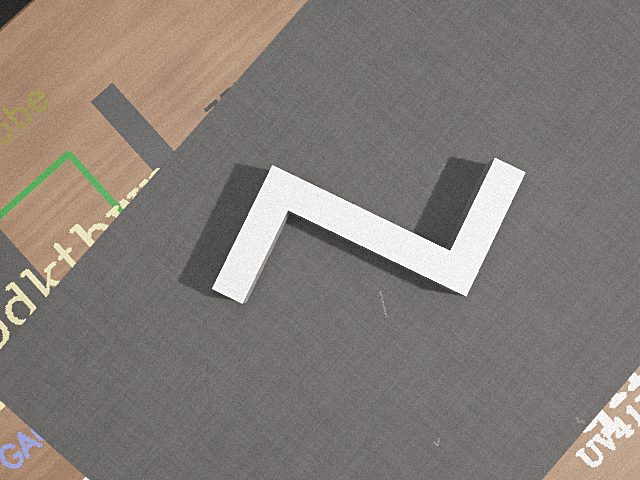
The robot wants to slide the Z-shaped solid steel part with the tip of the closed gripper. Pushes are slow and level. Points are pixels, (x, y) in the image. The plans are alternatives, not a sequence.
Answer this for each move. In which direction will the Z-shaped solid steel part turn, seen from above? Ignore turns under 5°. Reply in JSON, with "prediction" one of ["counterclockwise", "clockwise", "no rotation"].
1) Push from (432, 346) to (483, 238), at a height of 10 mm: {"prediction": "counterclockwise"}
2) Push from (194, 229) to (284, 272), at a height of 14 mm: {"prediction": "counterclockwise"}
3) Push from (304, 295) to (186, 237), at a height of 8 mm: {"prediction": "clockwise"}
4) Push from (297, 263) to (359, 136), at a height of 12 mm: {"prediction": "clockwise"}
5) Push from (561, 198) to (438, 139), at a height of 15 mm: {"prediction": "counterclockwise"}
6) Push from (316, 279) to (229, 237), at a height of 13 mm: {"prediction": "clockwise"}
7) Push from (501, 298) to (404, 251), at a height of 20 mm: {"prediction": "no rotation"}
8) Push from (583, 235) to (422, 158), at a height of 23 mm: {"prediction": "counterclockwise"}
